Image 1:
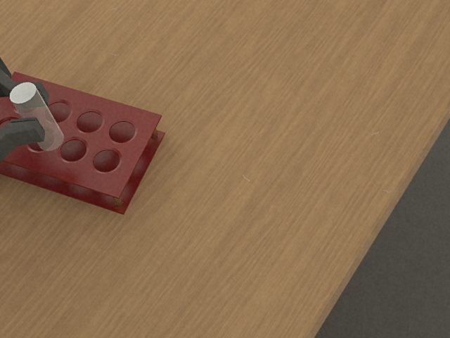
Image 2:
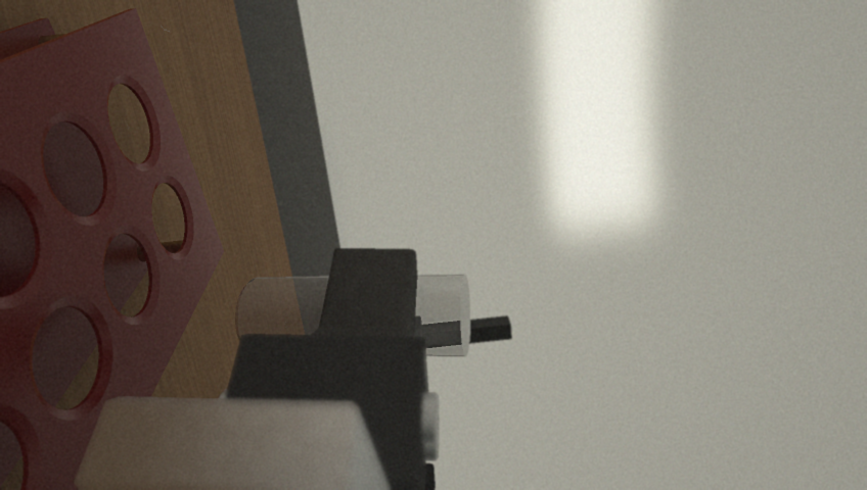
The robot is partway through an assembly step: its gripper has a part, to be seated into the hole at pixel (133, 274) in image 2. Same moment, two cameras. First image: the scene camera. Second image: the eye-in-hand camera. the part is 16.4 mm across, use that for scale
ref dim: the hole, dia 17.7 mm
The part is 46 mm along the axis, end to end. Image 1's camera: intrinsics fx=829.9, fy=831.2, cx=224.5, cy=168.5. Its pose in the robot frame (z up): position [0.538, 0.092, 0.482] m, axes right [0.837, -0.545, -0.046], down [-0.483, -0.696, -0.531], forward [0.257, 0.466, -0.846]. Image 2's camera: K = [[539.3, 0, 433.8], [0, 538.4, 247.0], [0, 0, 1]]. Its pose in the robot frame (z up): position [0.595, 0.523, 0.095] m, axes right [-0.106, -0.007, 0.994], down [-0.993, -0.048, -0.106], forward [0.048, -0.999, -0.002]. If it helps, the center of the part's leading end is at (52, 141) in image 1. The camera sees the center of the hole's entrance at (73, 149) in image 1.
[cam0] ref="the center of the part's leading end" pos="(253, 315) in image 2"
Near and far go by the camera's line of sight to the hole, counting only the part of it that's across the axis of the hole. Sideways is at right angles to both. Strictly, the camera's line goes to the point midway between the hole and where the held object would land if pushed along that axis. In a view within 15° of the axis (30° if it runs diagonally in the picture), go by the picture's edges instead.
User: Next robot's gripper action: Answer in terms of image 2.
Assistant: Tilt the part's back end 5 deg toward the top of the picture and 10 deg to the far side, pivoting on its tip. Shift the part 11.3 mm toward the top of the picture and 3.2 mm to the near side. Then push it straight in.
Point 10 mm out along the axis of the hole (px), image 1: (69, 141)
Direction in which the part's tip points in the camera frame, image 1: [0.21, 0.60, 0.77]
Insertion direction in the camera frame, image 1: [0.05, 0.53, 0.85]
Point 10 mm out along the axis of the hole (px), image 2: (181, 269)
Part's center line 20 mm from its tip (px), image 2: (342, 315)
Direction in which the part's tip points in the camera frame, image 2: [-0.98, 0.02, 0.18]
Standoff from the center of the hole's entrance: 23.1 mm
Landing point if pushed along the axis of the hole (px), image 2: (146, 326)
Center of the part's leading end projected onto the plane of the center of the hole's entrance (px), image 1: (60, 161)
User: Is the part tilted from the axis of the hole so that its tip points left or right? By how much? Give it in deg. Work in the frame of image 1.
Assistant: 7 deg right
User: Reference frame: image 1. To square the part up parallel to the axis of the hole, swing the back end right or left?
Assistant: Right
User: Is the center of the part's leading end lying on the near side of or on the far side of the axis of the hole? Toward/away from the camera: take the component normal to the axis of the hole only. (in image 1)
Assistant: Near side
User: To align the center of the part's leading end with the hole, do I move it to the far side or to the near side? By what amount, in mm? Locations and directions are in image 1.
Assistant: 5.3 mm to the far side
